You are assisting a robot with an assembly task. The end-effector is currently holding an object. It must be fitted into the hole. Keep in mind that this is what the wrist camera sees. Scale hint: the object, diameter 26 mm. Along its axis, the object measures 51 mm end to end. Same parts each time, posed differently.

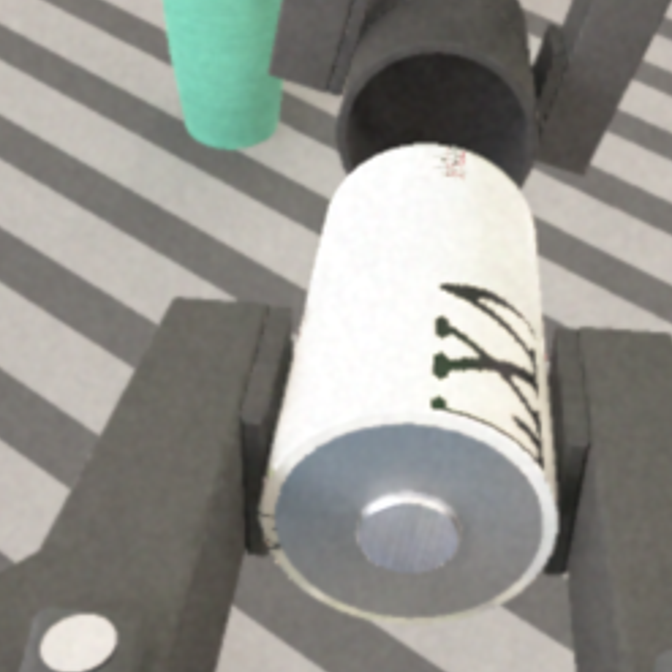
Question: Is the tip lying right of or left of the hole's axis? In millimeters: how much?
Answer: 0.0 mm
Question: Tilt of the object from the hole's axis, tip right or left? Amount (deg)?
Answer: 0°
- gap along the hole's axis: 29.0 mm

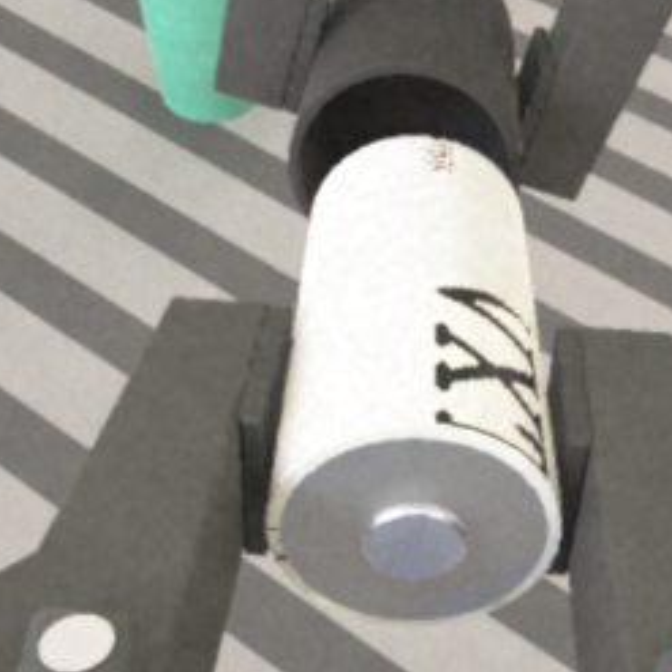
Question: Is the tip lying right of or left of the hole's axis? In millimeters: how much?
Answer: right, 2.3 mm
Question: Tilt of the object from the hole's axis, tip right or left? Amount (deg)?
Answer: left, 2°
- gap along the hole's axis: 7.3 mm

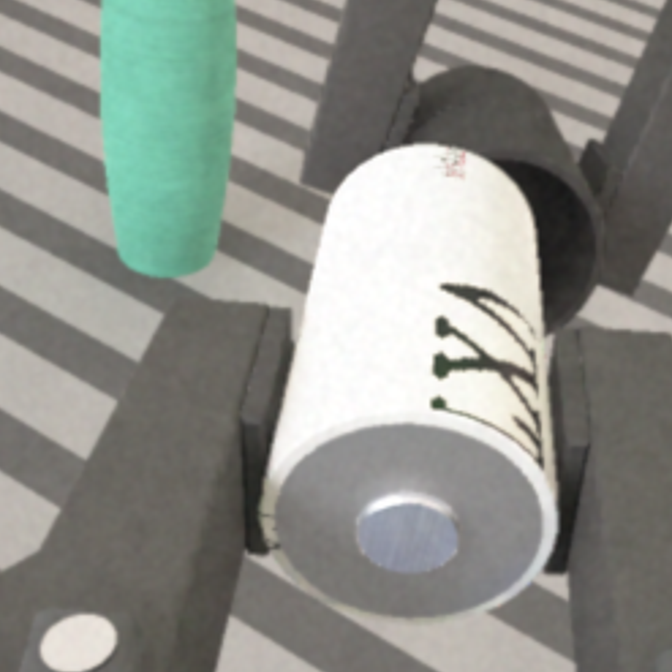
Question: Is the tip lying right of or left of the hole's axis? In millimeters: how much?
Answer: left, 8.1 mm
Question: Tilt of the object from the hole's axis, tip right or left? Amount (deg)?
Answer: right, 6°
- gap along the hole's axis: 7.9 mm

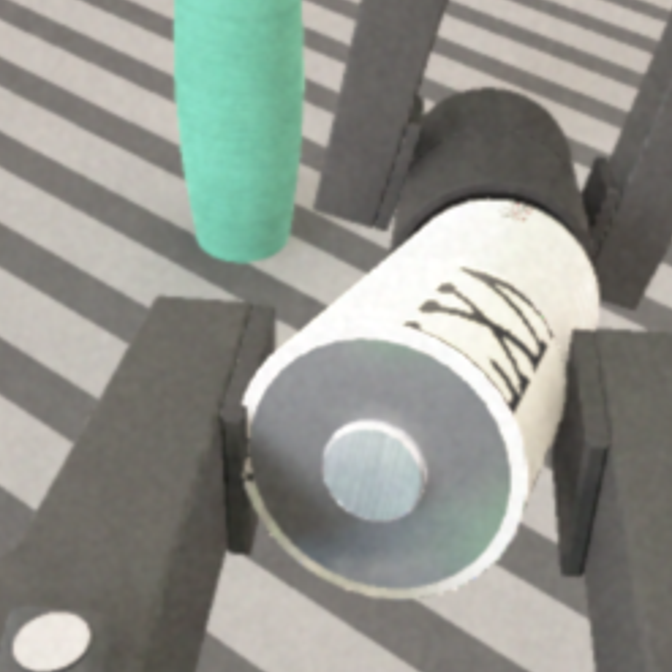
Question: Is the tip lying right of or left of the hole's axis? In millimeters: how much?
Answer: right, 0.6 mm
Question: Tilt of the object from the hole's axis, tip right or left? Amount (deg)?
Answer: right, 13°
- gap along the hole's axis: 15.2 mm

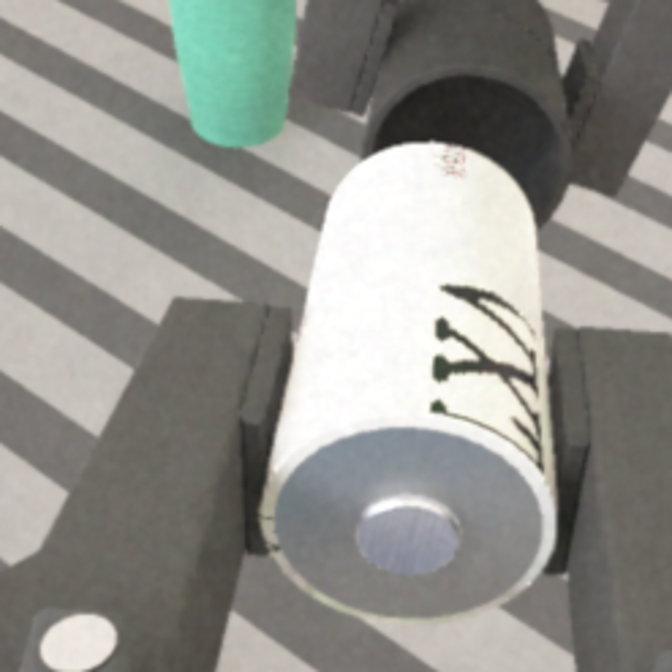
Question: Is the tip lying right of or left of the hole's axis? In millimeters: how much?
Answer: left, 4.4 mm
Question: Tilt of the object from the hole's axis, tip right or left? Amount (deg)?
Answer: 0°
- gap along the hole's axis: 20.8 mm

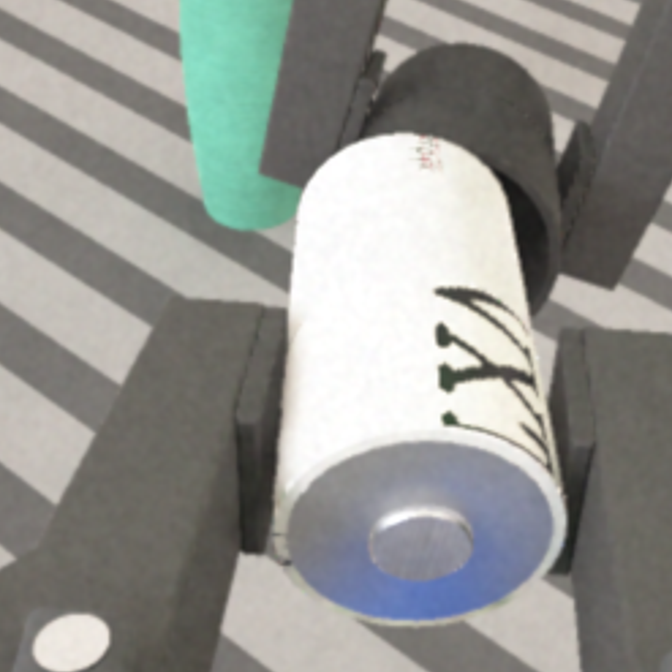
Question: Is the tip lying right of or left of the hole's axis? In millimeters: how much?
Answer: left, 5.6 mm
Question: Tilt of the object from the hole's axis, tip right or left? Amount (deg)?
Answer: left, 8°
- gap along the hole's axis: 2.2 mm

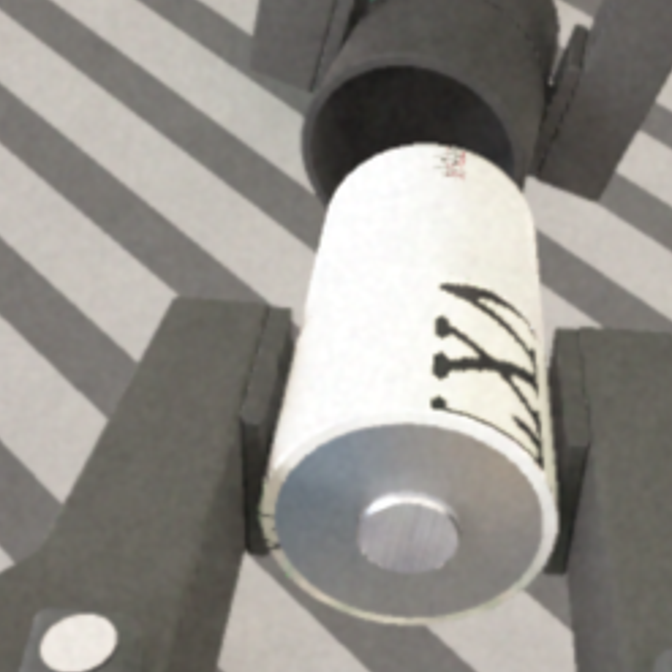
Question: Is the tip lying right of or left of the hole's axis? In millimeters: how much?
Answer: right, 5.7 mm
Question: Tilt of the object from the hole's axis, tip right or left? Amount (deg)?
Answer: left, 7°
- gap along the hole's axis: 9.4 mm
